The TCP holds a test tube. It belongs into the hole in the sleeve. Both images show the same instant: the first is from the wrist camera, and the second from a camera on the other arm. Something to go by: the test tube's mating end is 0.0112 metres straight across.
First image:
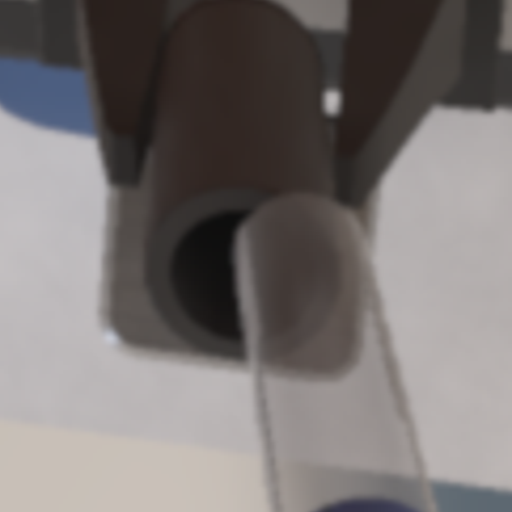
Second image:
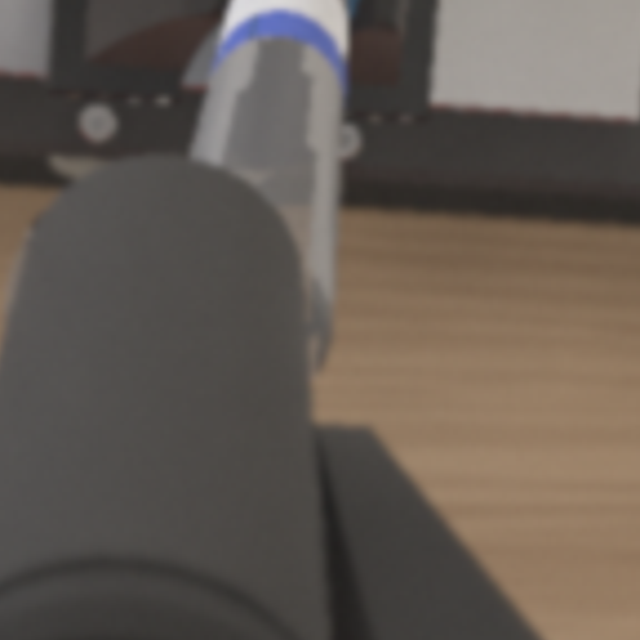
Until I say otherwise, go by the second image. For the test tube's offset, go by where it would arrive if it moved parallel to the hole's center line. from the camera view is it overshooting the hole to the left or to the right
to the right
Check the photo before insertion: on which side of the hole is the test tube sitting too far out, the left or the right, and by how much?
The right, 4.7 mm
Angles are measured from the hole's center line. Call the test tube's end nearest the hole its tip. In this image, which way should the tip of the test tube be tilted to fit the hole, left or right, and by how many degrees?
Right, 3 degrees
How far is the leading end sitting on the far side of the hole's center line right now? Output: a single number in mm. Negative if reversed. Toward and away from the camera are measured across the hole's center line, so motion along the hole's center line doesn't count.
3.2
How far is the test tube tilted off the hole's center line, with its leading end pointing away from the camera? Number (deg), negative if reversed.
-1
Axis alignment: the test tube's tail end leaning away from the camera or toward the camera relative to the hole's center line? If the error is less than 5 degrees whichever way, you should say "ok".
ok
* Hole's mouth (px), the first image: x=243, y=277
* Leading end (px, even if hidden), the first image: x=301, y=252
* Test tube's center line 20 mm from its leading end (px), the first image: x=324, y=366
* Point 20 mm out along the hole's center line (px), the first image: x=243, y=395
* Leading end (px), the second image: x=239, y=334
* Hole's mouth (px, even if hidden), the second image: x=163, y=286
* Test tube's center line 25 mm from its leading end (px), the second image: x=261, y=194
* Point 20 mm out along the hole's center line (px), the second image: x=175, y=170
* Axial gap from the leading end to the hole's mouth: 0.8 mm
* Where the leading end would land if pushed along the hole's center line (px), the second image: x=239, y=340
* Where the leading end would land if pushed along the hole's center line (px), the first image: x=301, y=247
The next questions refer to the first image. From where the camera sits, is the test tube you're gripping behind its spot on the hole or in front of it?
In front
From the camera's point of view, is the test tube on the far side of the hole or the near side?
The near side
